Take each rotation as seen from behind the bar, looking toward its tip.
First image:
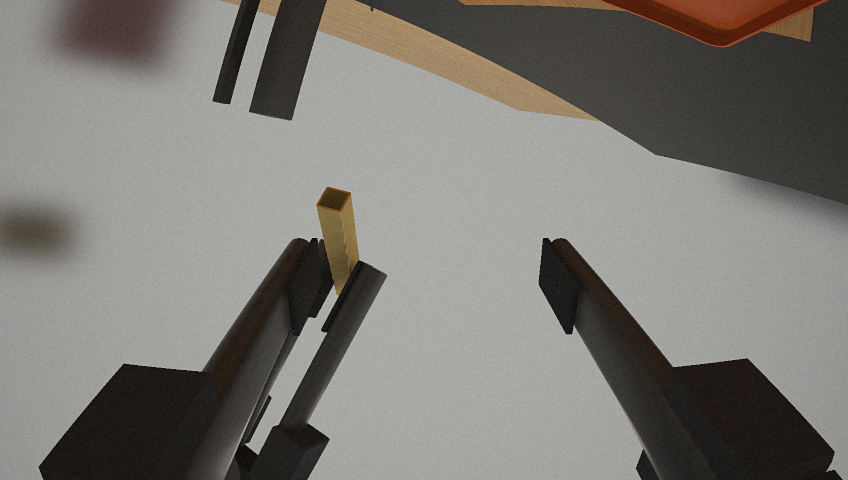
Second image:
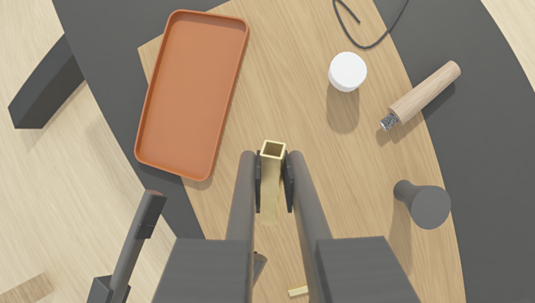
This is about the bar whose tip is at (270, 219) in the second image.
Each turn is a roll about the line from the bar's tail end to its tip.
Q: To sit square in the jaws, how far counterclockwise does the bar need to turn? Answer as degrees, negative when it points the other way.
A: 14
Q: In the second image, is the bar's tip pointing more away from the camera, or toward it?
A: away
